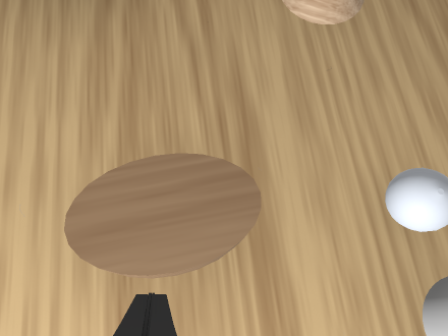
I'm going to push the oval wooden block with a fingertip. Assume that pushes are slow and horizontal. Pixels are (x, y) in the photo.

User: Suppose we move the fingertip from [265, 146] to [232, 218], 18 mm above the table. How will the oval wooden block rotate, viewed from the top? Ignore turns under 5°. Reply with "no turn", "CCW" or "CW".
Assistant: CW
